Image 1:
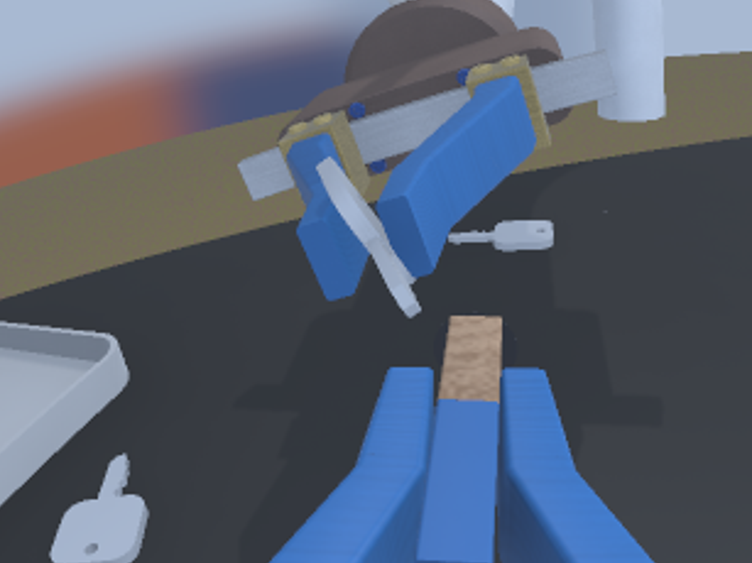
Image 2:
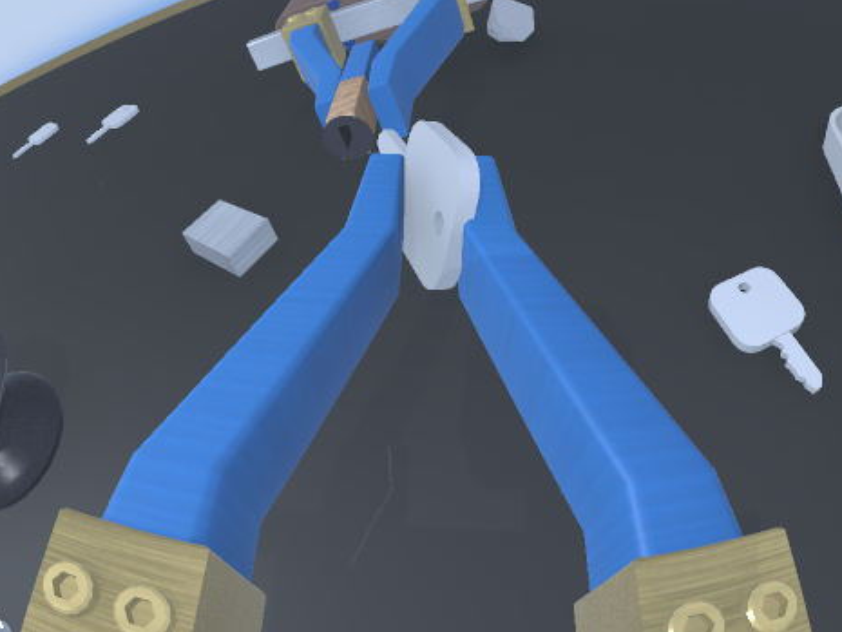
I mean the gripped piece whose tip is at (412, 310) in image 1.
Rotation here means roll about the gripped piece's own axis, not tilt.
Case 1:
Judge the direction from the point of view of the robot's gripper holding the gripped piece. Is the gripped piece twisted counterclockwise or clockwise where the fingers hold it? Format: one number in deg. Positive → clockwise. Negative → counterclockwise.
10
